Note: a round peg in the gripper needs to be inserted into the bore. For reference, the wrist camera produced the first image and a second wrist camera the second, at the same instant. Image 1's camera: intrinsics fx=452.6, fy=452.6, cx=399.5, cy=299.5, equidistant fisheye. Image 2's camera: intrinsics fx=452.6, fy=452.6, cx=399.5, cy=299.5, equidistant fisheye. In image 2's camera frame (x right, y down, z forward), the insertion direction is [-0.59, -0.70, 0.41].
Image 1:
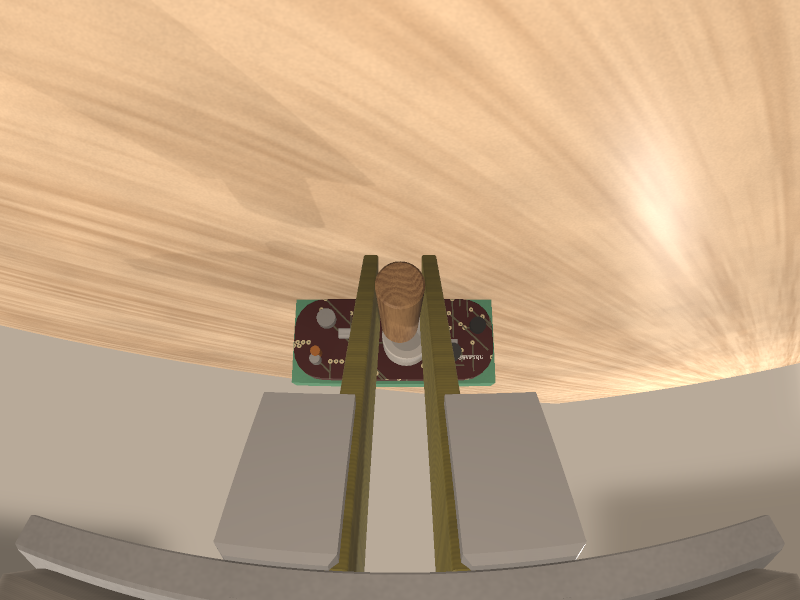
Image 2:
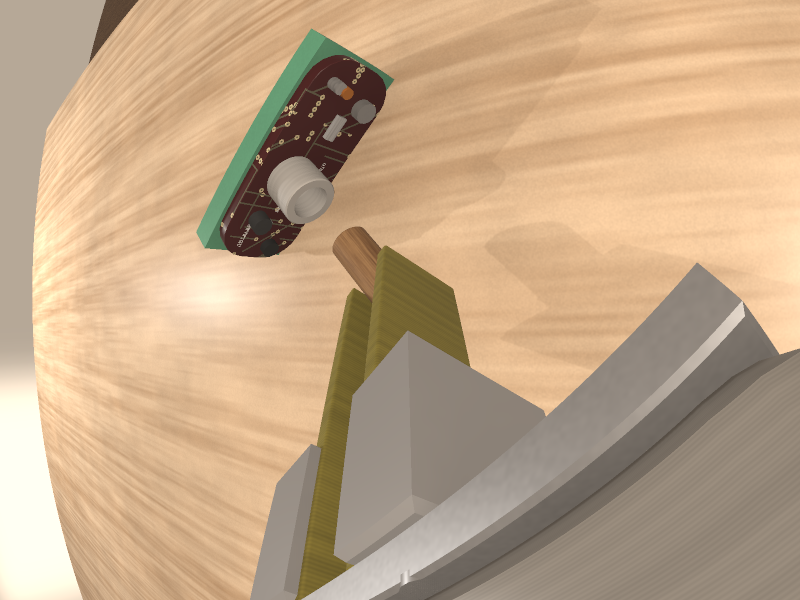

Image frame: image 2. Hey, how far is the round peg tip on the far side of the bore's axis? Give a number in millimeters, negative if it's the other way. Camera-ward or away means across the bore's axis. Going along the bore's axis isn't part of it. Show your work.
Image 2: leading end at (348, 240), bore at (310, 202)
Image 1: leading end at (399, 325), bore at (406, 335)
Let g be the gap along the axis, d the offset away from image 2's camera, and s the offset to the right in image 2
s ≈ 1.2 mm
In image 2 it looks 15.1 mm out along the axis: 0.76 g + 0.65 d = 15.1
In image 1 it looks 2.8 mm out along the axis: 0.23 g + 0.9 d + 0.37 s = 2.8
Solving: g = 22.6 mm, d = -3.1 mm
Answer: -3.1
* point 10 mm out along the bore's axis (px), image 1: (407, 328)
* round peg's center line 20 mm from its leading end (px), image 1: (399, 309)
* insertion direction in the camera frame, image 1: [0.00, 0.31, 0.95]
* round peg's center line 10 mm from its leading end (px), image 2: (367, 264)
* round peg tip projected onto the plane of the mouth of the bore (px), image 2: (309, 195)
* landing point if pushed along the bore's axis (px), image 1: (399, 341)
